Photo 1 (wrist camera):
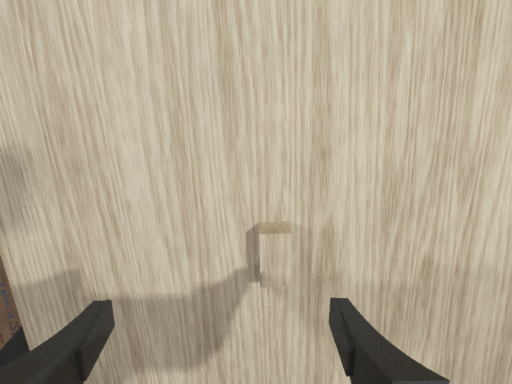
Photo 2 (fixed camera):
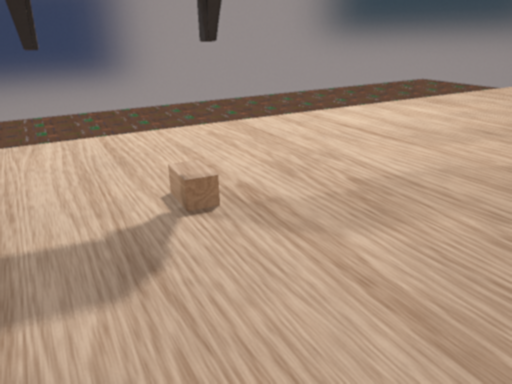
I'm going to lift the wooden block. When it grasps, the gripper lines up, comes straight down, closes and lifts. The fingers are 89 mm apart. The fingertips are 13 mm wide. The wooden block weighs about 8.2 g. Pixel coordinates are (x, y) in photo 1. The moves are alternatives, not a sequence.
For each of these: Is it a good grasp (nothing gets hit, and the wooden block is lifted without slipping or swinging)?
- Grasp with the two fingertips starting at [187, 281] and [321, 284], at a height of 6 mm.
No
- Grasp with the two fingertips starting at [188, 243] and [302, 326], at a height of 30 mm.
No
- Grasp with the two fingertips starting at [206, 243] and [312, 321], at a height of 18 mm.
No
